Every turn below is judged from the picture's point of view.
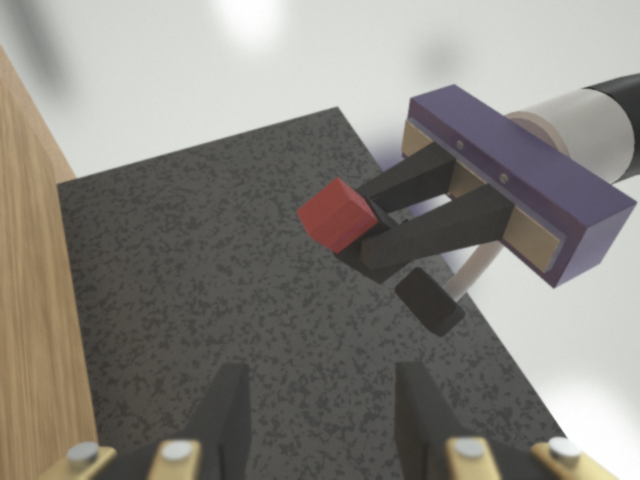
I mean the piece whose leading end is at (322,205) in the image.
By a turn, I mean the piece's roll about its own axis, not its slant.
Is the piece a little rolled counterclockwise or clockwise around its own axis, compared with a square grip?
Clockwise
